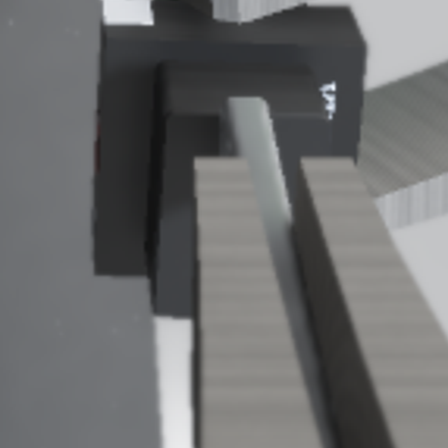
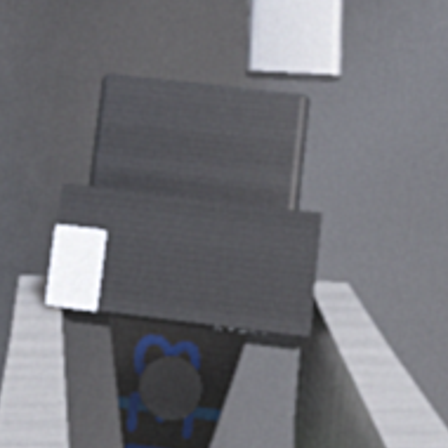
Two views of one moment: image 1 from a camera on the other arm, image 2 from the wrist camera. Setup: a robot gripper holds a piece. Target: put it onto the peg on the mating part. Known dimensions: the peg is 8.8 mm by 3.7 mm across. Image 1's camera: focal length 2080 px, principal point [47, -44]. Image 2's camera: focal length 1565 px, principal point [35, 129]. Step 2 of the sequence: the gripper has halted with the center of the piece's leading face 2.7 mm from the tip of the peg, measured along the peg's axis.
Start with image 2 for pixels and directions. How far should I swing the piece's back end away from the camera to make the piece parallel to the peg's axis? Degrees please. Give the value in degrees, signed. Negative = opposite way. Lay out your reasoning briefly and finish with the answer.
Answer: If it were straight, the piece would be seen about 78° from end-on
It's seen about 78° from end-on
Its back end leans 78 - 78 = 0°
Answer: 0
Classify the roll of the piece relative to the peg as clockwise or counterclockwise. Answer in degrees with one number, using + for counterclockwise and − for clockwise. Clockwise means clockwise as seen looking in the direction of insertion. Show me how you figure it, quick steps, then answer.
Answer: Across its leading end, its midline runs from [106, 88] to [306, 109]
Matched to the peg, that would run from [106, 87] to [306, 110]
So it's rolled about 2° counterclockwise
Answer: 2
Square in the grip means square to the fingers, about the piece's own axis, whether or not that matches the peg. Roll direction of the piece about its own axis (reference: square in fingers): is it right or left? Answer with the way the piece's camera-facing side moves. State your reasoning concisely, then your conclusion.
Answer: Across its leading end, its midline runs from [106, 88] to [306, 109]
Square in the fingers, that would run from [106, 86] to [305, 112]
So it's rolled about 7° left
Answer: Left
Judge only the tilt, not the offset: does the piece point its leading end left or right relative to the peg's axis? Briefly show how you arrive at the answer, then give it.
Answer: Leading end at [206, 99]
30 mm back along its center line: [169, 420]
If it were straight, that would be at [190, 422]
The difference has a component of 21.5 px left
At about 11.08 px/mm, that's 21.5 / 11.08 = 1.9 mm
Its back end leans asin(1.9 / 30) = 4° that way, so its leading end points right
Answer: Right
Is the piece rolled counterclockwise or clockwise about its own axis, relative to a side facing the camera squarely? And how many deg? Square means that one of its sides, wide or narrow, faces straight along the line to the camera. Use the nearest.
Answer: Counterclockwise, 2°
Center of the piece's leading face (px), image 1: [241, 219]
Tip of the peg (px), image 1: [242, 146]
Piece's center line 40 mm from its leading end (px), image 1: [202, 45]
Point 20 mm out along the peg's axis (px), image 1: [222, 42]
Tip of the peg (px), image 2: [292, 76]
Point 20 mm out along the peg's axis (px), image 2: [284, 288]
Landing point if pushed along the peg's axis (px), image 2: [207, 70]
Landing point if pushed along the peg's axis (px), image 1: [243, 235]
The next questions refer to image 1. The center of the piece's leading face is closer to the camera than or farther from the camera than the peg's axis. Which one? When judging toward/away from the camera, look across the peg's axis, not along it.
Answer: Farther
